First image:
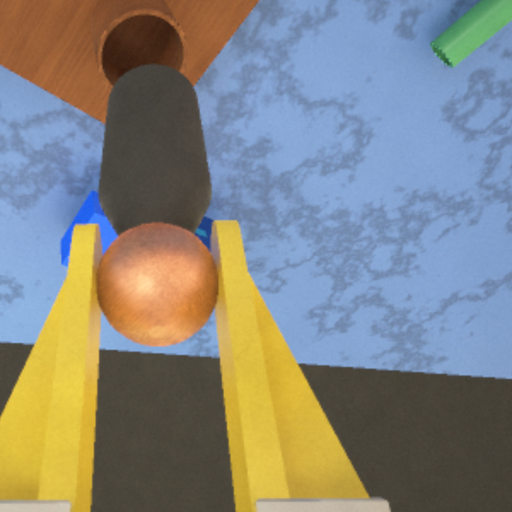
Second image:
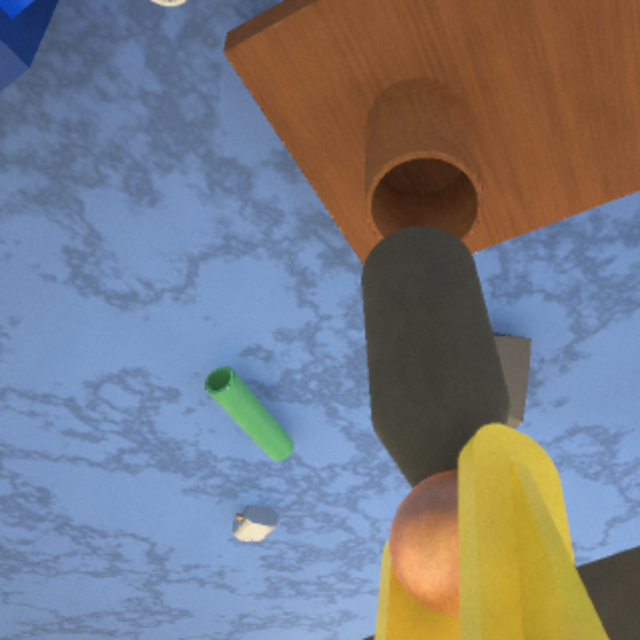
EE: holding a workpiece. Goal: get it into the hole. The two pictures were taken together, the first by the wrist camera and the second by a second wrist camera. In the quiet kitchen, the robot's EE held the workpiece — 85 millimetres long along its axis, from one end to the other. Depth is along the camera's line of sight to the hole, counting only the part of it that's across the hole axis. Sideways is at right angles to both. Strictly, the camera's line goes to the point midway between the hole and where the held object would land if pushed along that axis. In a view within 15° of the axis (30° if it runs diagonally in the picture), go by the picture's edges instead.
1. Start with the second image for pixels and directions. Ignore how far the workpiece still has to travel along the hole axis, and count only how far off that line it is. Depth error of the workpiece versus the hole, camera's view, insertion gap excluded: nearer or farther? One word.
nearer
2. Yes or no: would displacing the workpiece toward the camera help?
No
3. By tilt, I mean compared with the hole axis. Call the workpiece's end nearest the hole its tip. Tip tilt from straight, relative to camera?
8° away from the camera.
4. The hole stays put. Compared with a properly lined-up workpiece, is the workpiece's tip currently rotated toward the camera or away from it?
The tip is rotated 8° away from the camera.
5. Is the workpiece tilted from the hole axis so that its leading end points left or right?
left
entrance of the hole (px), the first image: (142, 57)
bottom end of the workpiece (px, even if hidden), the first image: (152, 107)
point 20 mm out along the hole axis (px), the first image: (152, 82)
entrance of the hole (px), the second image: (424, 209)
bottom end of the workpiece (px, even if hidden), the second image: (419, 279)
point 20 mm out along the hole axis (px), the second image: (429, 263)
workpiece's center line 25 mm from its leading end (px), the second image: (430, 350)
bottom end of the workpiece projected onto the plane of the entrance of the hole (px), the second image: (413, 198)
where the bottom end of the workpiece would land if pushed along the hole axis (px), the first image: (139, 69)
